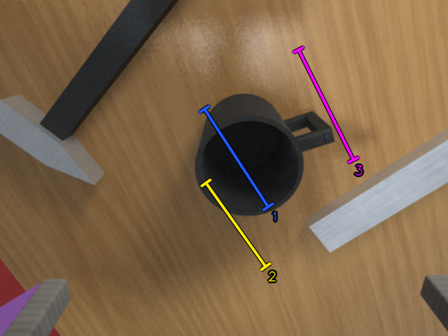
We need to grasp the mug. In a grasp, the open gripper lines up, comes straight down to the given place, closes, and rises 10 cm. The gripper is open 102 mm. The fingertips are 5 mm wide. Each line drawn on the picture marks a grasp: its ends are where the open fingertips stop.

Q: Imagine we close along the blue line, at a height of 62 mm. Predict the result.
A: It's held firmly, and lifts cleanly.
